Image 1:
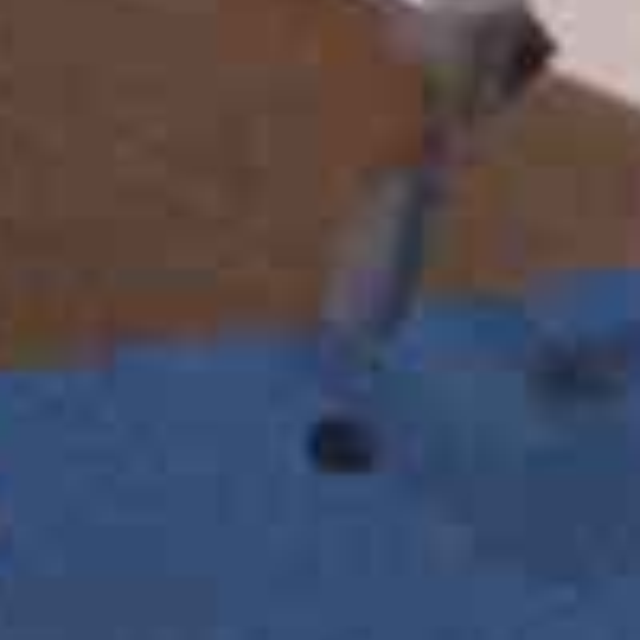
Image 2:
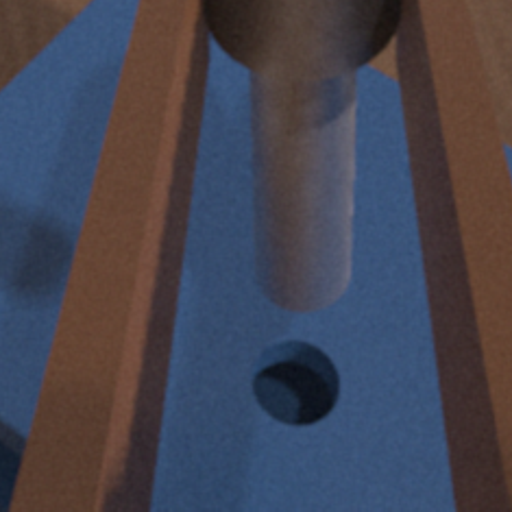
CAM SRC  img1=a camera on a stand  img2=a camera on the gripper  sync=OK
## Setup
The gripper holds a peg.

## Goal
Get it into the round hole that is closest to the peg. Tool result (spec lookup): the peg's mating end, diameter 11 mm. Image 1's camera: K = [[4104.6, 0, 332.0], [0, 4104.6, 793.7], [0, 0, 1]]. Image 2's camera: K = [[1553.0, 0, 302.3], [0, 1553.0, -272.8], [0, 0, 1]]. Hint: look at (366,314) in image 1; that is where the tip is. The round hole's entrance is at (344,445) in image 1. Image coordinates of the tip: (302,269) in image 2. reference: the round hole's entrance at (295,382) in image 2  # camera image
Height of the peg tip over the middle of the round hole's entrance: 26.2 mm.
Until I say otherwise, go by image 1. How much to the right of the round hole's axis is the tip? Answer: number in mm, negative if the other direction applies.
1.7
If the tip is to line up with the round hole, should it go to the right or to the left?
Left
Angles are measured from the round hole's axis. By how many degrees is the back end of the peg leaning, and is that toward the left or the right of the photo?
8°, toward the right.
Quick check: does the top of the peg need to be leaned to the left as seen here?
Yes.
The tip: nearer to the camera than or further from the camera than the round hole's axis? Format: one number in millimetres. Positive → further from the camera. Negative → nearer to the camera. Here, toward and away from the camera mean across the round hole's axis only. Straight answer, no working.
2.5
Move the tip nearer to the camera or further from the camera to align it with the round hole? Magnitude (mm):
2.5 mm nearer
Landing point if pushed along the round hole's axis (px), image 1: (357,432)
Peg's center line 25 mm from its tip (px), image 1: (400,186)
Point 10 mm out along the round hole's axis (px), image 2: (307,341)
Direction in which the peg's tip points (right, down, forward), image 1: [-0.18, 0.61, 0.77]
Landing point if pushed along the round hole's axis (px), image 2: (272,383)
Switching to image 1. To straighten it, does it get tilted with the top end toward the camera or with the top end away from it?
Top toward
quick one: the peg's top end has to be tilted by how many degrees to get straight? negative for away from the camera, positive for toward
+4°
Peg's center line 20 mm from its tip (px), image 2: (302,158)
